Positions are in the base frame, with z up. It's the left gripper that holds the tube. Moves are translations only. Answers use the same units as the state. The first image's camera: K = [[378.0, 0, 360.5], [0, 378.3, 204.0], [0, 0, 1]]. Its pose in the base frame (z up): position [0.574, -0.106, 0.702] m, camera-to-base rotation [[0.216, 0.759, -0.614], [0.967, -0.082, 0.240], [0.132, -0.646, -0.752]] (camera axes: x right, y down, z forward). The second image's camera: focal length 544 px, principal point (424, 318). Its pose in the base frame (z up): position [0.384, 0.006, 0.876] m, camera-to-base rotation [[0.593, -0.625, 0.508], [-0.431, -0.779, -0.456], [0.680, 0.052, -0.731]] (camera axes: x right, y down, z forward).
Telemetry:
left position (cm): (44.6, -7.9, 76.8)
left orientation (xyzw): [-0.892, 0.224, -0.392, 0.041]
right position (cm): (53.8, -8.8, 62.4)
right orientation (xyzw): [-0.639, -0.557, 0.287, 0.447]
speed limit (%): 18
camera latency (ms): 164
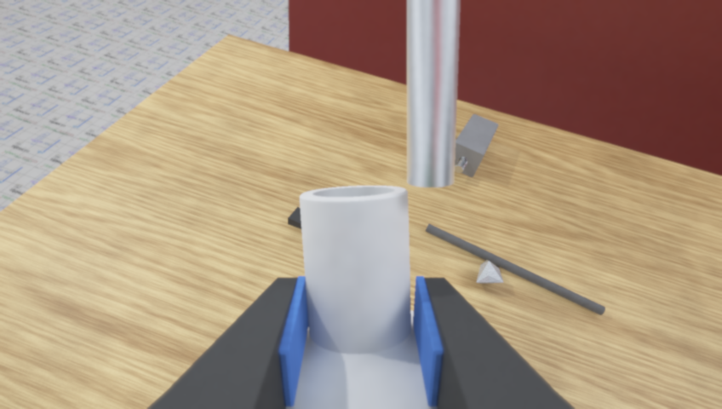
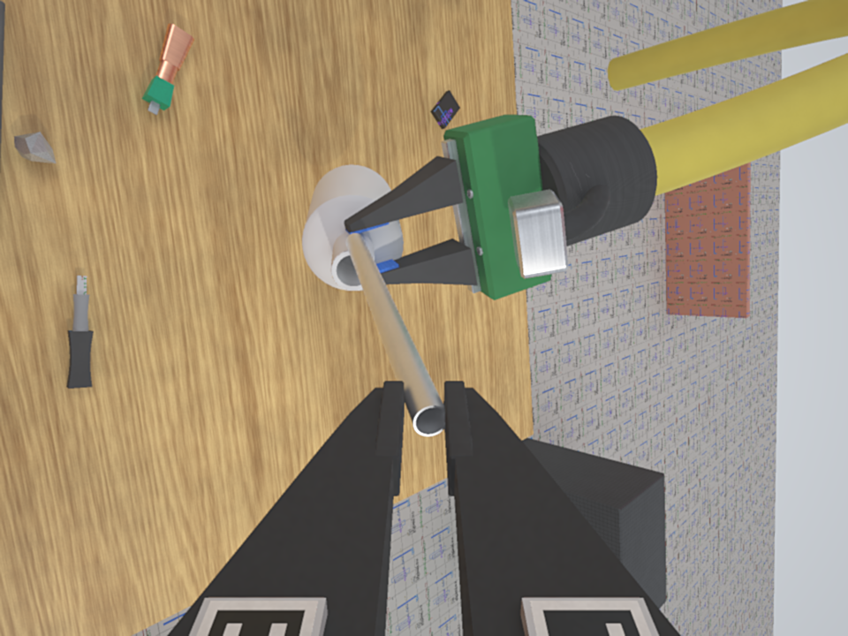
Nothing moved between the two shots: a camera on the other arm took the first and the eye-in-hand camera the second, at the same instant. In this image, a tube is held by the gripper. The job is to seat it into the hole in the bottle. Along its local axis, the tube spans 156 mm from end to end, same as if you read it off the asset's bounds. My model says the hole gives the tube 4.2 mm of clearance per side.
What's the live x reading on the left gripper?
44.6 cm
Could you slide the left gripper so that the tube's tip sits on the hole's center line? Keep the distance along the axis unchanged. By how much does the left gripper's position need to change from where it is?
(-0.6, -1.4, -0.6)
